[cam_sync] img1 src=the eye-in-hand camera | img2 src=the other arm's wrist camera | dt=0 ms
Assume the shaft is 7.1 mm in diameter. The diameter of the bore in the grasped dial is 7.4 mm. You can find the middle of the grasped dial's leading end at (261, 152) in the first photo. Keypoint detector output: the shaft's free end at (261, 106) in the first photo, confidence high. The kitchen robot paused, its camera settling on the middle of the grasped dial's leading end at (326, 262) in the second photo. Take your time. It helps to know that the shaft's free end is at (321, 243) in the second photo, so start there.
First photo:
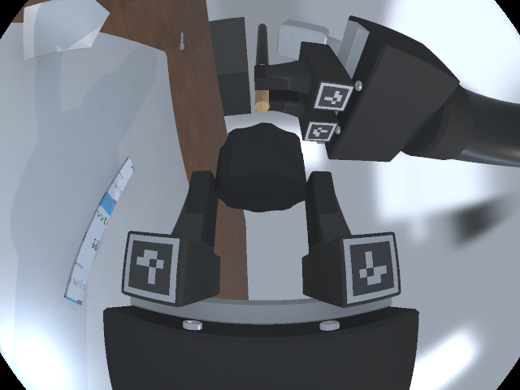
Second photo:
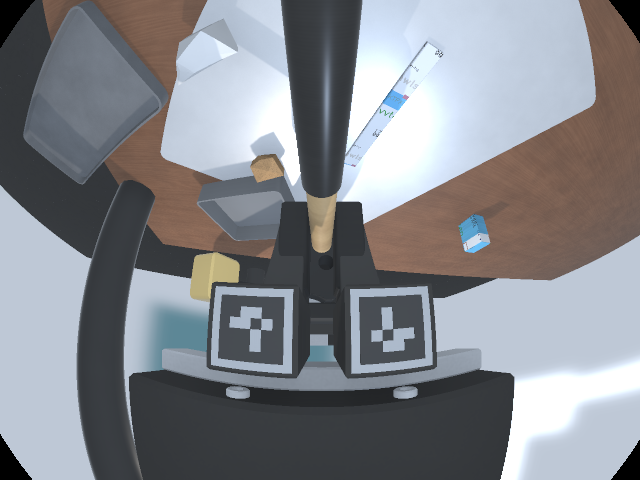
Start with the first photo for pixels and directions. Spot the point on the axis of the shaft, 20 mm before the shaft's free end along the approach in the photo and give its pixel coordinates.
(261, 137)
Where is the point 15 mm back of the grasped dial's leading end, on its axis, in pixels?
(261, 183)
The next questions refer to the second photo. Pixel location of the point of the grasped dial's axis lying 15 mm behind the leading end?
(324, 270)
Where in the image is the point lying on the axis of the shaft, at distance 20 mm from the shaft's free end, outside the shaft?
(321, 258)
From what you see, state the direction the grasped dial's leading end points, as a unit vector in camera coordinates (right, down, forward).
[0.06, -0.35, -0.93]
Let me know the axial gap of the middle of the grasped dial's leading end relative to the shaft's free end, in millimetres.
26.1
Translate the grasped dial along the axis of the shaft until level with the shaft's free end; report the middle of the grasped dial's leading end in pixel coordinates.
(327, 243)
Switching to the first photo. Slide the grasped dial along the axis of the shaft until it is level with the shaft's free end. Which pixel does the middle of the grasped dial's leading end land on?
(261, 109)
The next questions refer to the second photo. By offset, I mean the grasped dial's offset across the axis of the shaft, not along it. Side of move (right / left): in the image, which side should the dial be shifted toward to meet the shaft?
Left
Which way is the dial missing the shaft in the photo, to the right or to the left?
It's missing it to the right.
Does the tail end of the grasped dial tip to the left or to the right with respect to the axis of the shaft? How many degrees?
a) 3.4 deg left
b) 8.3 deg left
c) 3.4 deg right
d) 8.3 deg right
a
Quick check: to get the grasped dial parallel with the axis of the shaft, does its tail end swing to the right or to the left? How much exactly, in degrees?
3.4 deg right
